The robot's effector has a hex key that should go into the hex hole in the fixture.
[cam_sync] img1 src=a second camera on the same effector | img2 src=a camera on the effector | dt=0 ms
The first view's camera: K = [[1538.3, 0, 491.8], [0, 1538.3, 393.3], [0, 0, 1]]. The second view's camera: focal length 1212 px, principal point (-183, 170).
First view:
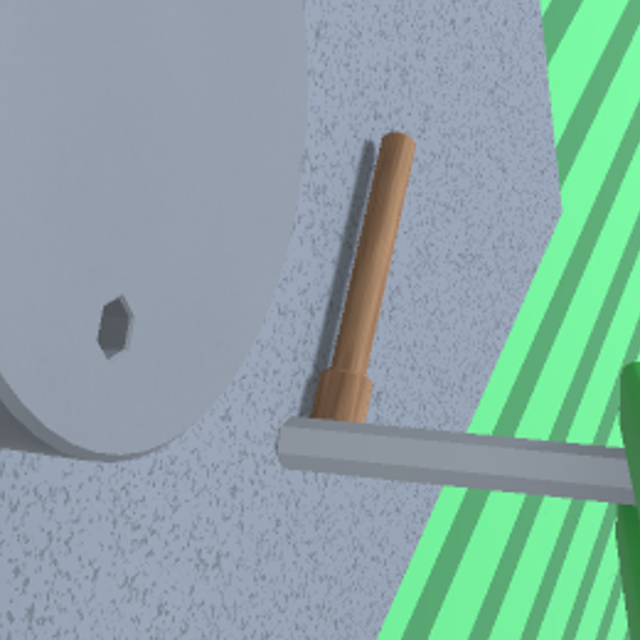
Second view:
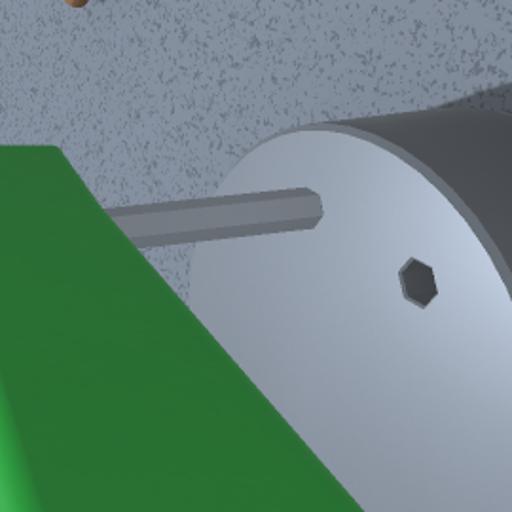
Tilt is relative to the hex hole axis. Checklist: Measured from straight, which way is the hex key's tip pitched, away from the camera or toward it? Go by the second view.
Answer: The tip is pitched 4° toward the camera.
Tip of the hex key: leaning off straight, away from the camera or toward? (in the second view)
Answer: Toward
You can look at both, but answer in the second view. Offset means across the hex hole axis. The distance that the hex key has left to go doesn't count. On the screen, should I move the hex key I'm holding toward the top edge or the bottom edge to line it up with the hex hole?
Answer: bottom
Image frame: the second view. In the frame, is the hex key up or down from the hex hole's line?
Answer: It's up from the line in the frame.
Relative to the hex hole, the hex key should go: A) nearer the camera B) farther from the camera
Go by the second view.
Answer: B
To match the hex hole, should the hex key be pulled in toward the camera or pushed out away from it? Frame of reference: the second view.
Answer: Pushed out
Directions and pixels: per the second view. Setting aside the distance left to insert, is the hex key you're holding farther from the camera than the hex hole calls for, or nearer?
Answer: Nearer
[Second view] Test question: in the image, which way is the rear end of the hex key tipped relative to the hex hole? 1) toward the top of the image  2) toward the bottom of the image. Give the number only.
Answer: 1
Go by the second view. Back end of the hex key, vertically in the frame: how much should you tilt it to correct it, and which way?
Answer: 2°, down
